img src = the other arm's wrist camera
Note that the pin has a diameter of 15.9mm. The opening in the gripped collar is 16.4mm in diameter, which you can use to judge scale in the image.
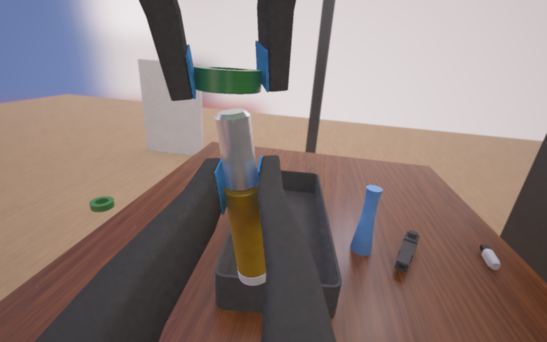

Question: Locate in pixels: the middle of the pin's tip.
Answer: (232, 111)
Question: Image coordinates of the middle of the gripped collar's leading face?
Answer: (228, 90)
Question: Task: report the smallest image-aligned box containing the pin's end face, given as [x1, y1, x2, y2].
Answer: [218, 108, 245, 114]
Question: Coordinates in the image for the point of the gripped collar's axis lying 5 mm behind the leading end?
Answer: (228, 78)
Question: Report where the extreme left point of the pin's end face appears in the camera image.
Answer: (218, 113)
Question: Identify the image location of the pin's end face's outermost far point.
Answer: (231, 109)
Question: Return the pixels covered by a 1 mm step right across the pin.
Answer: 2.3
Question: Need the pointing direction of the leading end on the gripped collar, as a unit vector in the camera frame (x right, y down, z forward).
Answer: [-0.06, 0.92, 0.37]
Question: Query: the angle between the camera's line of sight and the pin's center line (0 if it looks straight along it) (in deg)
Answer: 79
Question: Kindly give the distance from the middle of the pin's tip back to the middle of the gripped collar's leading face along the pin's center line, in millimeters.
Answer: 9
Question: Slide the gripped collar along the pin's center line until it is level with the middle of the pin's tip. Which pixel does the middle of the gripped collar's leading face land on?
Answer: (231, 110)
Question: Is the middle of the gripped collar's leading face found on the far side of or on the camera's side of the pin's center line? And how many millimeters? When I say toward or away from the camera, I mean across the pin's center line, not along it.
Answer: Can't tell exactly from this view: somewhere between 6 mm to the camera's side and 4 mm to the far side. I'd look again from closer, or from another side.
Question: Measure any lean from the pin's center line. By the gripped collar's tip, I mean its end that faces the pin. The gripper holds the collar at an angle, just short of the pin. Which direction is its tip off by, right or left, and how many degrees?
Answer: Left, 9 degrees
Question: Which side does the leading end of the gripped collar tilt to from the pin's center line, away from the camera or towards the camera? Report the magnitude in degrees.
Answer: 0 degrees
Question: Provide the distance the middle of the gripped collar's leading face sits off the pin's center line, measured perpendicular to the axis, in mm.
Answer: 2
